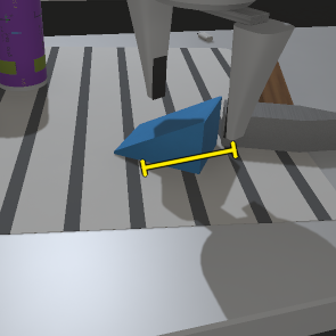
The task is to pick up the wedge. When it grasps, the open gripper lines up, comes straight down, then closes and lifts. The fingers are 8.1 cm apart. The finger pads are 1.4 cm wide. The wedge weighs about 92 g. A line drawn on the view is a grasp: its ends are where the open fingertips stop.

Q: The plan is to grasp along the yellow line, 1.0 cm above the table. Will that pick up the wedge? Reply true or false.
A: false
